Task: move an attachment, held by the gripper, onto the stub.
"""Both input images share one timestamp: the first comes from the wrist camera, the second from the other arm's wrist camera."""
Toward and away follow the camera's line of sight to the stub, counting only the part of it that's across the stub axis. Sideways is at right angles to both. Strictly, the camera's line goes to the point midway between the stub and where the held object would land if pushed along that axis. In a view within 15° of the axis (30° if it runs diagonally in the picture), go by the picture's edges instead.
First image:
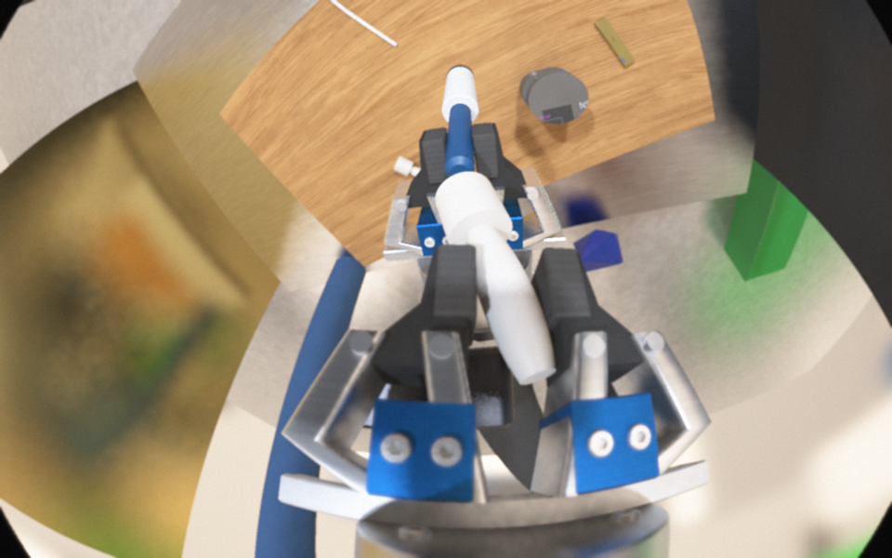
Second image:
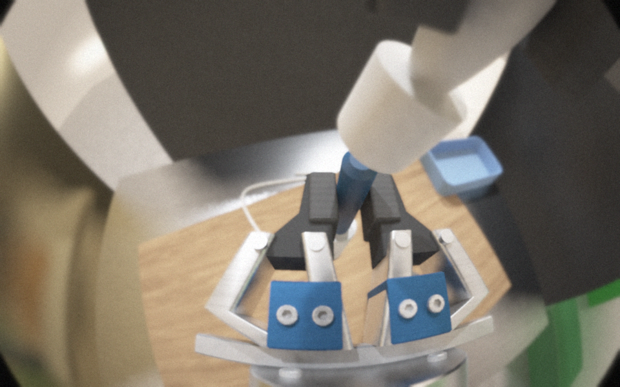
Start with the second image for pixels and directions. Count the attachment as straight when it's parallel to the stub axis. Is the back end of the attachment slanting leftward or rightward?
It slants rightward.
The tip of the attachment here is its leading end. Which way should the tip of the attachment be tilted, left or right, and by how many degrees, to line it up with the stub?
Right, 16 degrees
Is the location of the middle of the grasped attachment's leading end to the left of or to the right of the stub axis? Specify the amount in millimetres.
right, 2 mm
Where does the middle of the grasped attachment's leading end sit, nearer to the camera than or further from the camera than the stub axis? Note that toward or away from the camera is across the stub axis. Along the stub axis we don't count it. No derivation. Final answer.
nearer
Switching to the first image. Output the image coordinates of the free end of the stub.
x=459, y=172
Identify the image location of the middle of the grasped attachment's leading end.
x=463, y=195
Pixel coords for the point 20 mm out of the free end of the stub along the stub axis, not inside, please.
x=459, y=209
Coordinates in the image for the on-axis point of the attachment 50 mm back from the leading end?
x=523, y=339
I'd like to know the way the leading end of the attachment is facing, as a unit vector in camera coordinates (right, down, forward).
[-0.23, -0.78, 0.59]
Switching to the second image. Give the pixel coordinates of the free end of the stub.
x=361, y=159
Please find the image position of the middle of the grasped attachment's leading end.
x=377, y=135
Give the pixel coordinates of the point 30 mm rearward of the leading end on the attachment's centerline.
x=471, y=21
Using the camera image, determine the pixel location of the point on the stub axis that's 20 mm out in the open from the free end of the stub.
x=379, y=99
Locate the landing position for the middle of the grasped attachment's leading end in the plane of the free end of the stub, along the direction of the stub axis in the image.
x=366, y=164
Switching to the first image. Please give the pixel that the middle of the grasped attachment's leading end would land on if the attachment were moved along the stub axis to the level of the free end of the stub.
x=463, y=175
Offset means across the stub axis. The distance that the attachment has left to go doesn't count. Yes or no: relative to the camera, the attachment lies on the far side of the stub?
Yes
